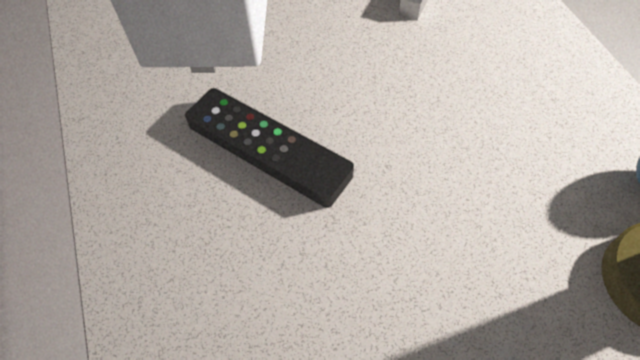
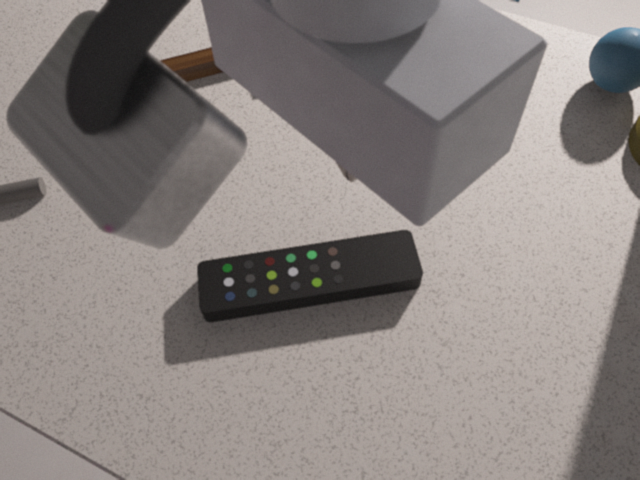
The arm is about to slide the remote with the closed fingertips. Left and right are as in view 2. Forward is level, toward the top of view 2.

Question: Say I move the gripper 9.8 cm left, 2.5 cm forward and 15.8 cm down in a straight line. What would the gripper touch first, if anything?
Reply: The remote
